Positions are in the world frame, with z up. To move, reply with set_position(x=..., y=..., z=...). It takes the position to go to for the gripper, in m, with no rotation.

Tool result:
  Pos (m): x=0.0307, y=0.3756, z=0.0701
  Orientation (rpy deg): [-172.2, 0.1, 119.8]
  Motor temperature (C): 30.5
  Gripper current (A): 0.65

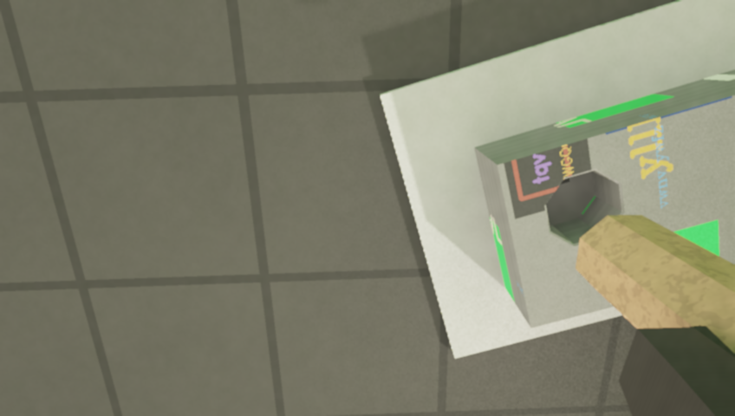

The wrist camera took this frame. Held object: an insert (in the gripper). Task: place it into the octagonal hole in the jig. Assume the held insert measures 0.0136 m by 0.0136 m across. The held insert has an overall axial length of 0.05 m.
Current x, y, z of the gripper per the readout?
x=0.0307, y=0.3756, z=0.0701
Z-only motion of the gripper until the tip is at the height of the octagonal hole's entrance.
set_position(x=0.0307, y=0.3756, z=0.0492)
